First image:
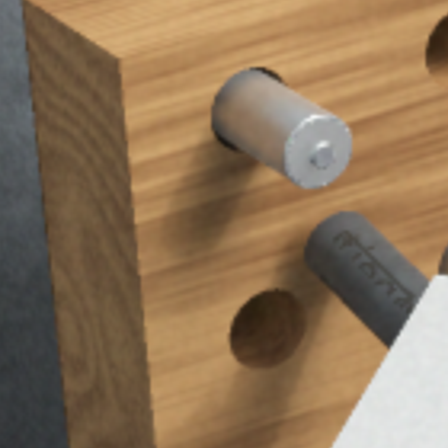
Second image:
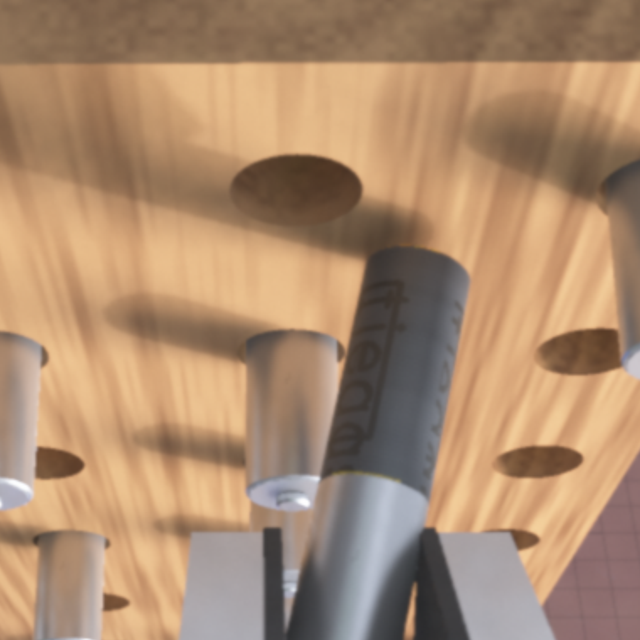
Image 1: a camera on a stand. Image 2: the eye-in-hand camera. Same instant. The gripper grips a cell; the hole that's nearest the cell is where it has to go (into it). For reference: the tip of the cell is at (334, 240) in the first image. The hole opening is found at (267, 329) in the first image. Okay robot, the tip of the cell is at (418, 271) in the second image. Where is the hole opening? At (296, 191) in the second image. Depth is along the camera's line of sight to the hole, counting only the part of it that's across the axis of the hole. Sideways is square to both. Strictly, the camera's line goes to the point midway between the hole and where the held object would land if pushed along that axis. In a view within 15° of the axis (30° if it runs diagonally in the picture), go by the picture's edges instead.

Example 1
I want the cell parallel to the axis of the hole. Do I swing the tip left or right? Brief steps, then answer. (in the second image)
Tip at (418, 271)
30 mm back along its center line: (361, 554)
If it were straight, that would be at (430, 561)
The difference has a component of 68.4 px left
At about 10.96 px/mm, that's 68.4 / 10.96 = 6.2 mm
Its back end leans asin(6.2 / 30) = 12° that way, so its tip points right
Answer: Left
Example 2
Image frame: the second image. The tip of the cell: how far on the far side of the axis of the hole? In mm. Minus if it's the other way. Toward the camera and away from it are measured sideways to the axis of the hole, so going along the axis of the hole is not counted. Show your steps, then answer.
The second image: tip at (418, 271), hole at (296, 191)
The first image: tip at (334, 240), hole at (267, 329)
Let g be the gap along the axis, d the offset away from the second image's camera, and s the offset to the right in the second image
s ≈ 11.4 mm
In the second image it looks 7.8 mm out along the axis: 0.85 g + 0.53 d - 0.03 s = 7.8
In the first image it looks -15.6 mm across the axis (down is positive): -0.79 d - 0.62 s = -15.6
Solving: g = 2.8 mm, d = 10.8 mm
Answer: 10.8
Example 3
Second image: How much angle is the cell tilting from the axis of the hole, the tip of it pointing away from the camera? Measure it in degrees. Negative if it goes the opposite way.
1
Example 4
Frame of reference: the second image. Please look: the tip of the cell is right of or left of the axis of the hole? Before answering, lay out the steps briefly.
Tip at (418, 271), hole at (296, 191)
Gap along the axis ≈ 2.8 mm
Pushed straight in, it lands at (417, 246)
Its miss has a component of 119.6 px right
Scale that way ≈ 10.45 px/mm
Offset = 119.6 / 10.45 = 11.4 mm
Answer: Right
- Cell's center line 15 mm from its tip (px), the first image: (395, 301)
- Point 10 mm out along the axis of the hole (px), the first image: (306, 358)
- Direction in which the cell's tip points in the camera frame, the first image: [-0.33, -0.46, 0.82]
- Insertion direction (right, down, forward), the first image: [-0.31, -0.27, 0.91]
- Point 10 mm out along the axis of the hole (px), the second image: (296, 287)
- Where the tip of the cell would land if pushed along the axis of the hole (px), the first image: (323, 233)
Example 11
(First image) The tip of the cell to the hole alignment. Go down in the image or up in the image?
Down
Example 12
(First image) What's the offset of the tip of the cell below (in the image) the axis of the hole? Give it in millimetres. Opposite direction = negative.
-15.6
